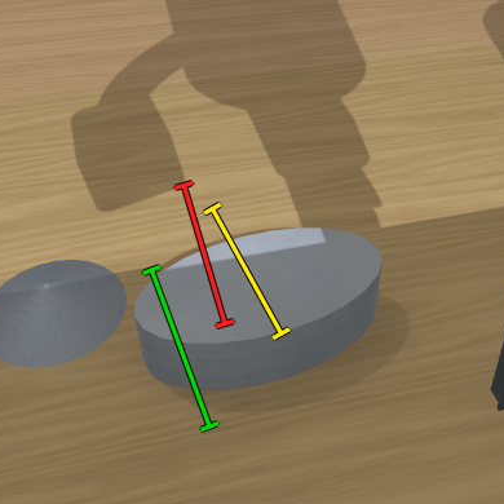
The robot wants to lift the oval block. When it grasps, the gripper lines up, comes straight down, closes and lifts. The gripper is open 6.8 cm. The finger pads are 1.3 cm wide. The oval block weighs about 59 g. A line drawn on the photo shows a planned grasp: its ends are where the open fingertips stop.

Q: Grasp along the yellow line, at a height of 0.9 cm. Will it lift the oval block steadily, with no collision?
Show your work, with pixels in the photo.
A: Open fingertips: (212, 208) and (281, 333)
Way in: a finger hits the oval block at (262, 312).
Answer: No.
